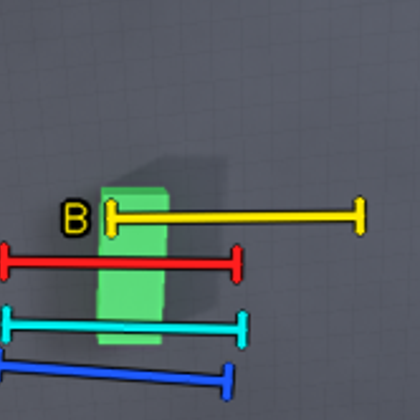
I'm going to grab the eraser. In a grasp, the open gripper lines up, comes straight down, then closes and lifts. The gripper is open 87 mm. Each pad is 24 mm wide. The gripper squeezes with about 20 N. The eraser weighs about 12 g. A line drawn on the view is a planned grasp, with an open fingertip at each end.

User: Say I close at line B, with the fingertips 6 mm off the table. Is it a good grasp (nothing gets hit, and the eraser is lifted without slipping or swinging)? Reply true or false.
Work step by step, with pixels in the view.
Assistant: Open fingertips: [111, 218] and [360, 215]
Way in: a finger hits the eraser at [112, 194].
Answer: false
